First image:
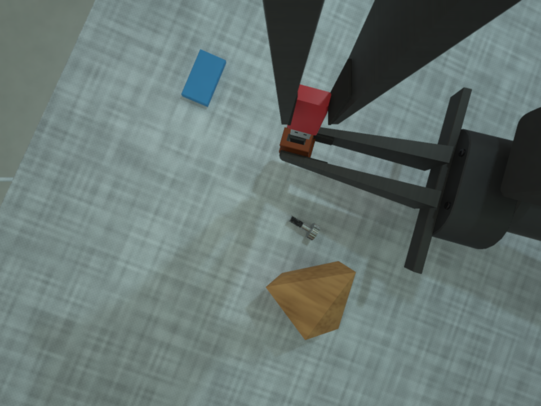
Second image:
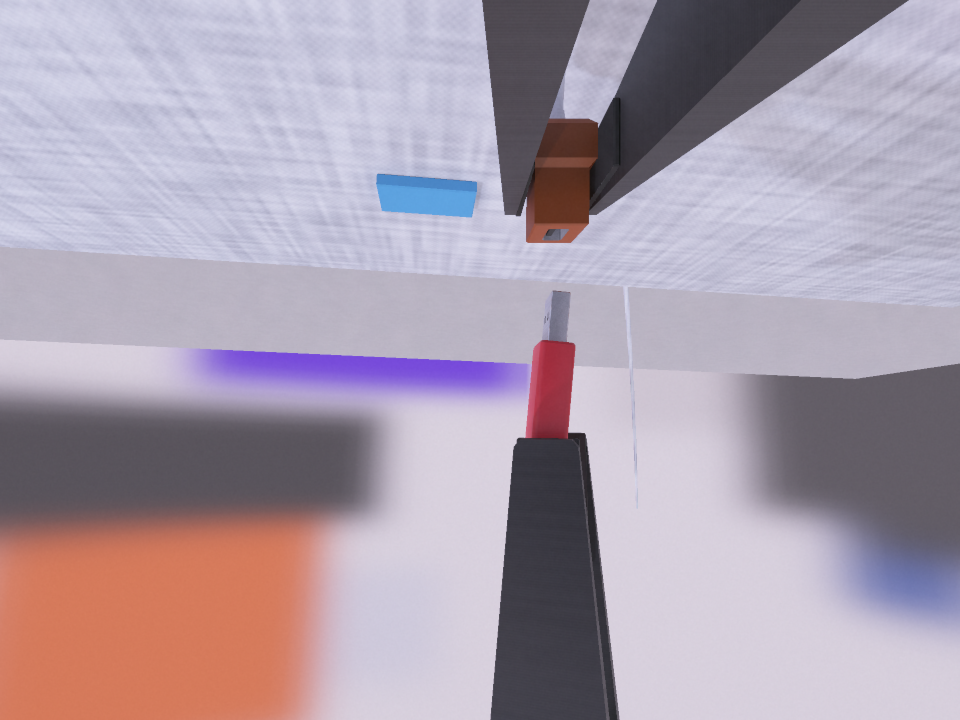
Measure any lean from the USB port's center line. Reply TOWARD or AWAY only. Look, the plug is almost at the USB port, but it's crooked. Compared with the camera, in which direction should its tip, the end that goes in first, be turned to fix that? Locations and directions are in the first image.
AWAY

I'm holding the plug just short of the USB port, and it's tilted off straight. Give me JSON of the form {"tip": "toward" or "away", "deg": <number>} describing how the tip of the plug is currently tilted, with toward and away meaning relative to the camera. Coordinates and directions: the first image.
{"tip": "toward", "deg": 3}

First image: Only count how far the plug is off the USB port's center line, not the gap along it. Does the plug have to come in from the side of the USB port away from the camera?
No

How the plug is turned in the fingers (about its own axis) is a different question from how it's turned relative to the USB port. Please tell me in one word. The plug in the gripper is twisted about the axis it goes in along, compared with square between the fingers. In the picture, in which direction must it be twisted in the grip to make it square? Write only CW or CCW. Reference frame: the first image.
CCW

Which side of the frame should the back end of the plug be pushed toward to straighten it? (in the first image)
Left

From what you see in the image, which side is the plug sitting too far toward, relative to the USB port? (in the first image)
The right

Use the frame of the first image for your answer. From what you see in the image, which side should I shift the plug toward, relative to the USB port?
The left

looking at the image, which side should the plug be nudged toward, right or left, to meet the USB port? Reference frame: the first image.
left
